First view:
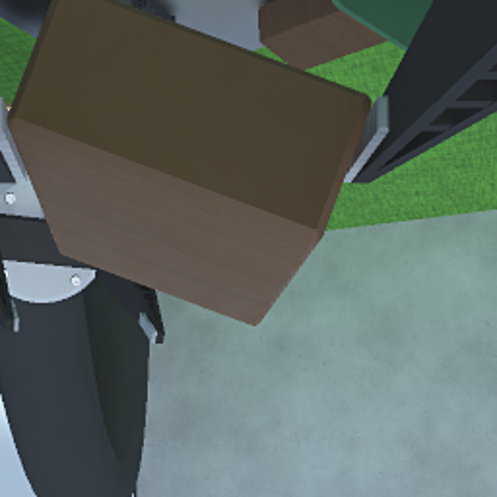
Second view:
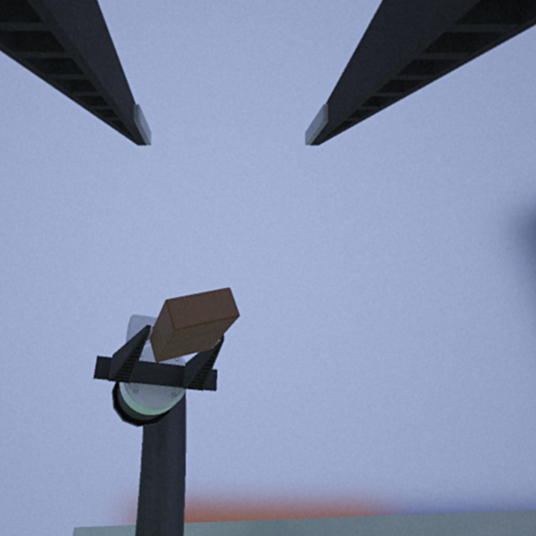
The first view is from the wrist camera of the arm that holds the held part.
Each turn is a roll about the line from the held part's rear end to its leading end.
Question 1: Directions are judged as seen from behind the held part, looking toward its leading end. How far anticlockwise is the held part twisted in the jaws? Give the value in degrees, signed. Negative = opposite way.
-21
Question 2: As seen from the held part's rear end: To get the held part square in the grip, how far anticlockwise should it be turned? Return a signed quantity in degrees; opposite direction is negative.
21
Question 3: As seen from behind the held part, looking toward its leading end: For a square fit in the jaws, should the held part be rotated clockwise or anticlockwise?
anticlockwise
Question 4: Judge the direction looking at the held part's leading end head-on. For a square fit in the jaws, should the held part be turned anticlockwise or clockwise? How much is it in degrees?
21° clockwise
